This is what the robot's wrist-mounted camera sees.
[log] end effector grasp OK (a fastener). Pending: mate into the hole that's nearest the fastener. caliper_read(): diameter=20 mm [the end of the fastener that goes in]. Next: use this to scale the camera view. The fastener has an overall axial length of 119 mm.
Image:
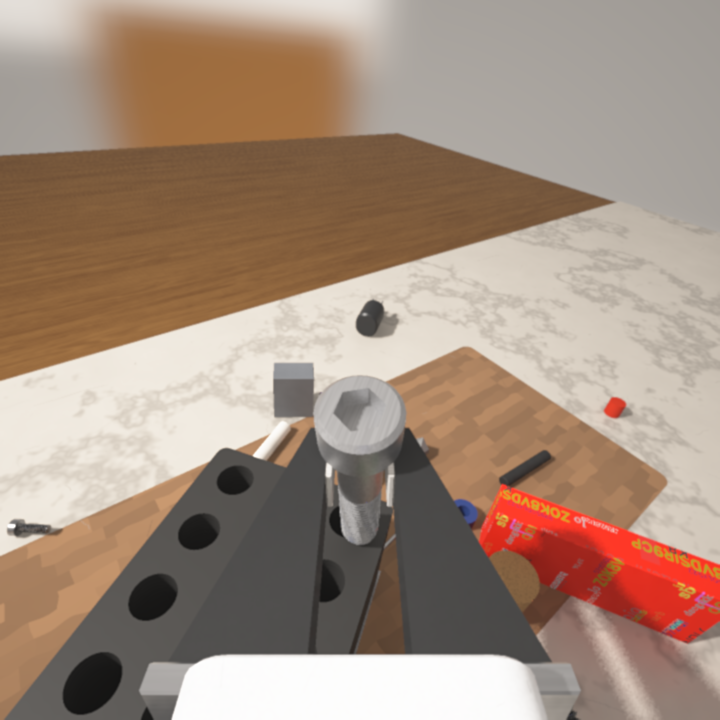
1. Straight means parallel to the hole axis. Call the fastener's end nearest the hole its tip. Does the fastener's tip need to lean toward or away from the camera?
It needs to lean toward the camera.

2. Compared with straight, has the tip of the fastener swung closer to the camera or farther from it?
farther

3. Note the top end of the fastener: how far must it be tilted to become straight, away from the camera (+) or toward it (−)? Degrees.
14.4°

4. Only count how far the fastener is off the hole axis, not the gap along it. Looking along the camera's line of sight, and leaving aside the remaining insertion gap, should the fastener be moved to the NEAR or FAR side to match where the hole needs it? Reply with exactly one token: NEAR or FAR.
FAR

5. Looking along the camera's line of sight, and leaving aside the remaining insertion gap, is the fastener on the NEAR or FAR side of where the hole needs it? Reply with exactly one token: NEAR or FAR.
NEAR

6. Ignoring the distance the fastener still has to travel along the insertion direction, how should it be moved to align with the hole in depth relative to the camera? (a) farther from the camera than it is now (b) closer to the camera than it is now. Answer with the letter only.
a

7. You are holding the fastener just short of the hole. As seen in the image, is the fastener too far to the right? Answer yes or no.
Yes

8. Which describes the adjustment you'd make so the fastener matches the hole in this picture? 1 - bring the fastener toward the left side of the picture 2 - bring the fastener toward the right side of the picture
1

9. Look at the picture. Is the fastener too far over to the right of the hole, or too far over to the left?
right

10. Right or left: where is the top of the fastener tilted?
left

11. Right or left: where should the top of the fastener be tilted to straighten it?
right

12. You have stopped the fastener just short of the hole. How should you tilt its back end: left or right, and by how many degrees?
Right, 3.6°
